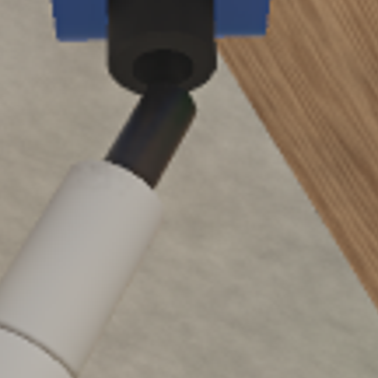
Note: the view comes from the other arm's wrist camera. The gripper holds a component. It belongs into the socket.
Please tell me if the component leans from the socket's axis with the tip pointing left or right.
right
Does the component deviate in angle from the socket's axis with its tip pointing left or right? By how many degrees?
right, 26°
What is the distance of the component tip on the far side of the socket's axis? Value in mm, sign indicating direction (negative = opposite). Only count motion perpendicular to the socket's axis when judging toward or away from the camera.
1.0
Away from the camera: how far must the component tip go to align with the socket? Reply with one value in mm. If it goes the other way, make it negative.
-1.0
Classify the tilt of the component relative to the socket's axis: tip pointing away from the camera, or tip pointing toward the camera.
away
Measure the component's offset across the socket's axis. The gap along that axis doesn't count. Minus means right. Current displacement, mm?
-0.7 mm
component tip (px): (171, 101)
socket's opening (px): (162, 68)
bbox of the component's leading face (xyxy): [145, 80, 198, 121]
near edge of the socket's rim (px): (161, 49)
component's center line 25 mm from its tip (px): (38, 328)
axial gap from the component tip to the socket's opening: 2.8 mm
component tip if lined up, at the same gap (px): (163, 94)
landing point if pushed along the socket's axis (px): (170, 75)
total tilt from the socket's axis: 26°
